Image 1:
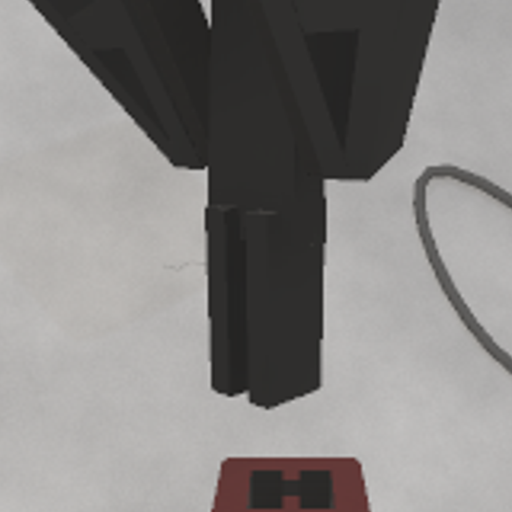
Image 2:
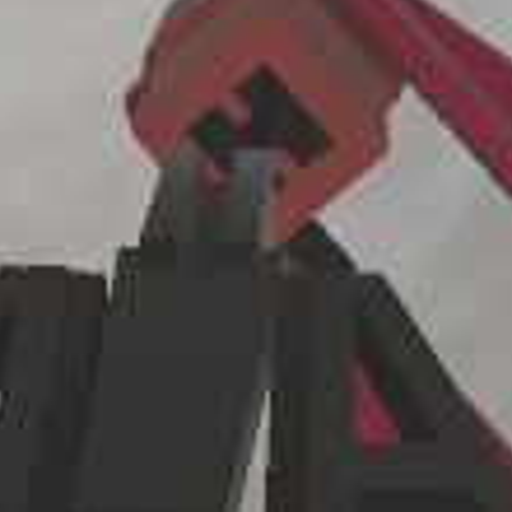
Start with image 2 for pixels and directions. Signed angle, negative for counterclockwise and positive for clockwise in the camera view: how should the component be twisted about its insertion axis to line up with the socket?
-42°
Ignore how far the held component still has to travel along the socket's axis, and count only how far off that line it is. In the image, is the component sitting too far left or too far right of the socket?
Left
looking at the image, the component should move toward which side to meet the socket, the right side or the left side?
the right side
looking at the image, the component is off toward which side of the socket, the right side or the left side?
the left side
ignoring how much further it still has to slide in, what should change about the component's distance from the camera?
make it closer
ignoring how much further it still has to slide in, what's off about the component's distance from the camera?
it's too far
